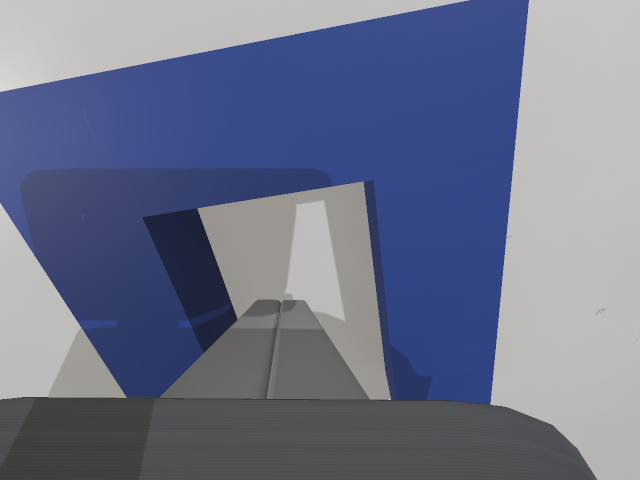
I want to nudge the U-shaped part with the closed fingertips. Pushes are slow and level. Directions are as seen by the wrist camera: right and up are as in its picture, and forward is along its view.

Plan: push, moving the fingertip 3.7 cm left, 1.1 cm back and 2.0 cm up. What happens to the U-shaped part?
It slides, and turns clockwise by about 20° (seen from above).

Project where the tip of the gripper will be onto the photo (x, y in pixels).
(140, 242)

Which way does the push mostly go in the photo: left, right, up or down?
left
